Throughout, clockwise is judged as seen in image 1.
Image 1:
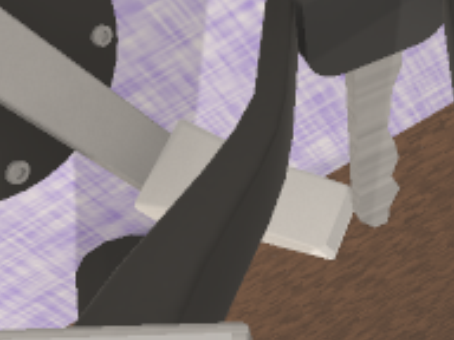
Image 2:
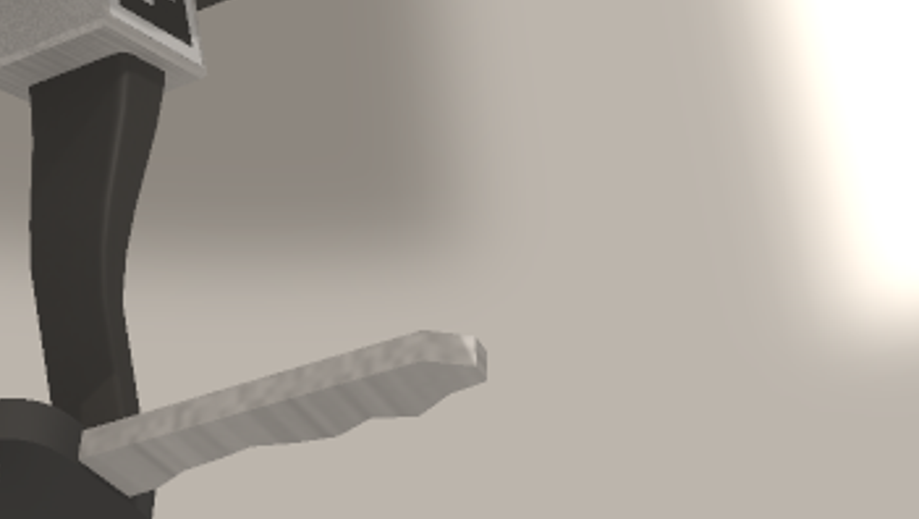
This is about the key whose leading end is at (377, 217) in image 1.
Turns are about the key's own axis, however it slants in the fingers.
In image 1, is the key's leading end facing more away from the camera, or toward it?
Away
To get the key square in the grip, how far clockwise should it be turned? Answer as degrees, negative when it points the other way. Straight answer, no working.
28
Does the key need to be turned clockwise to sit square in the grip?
Yes
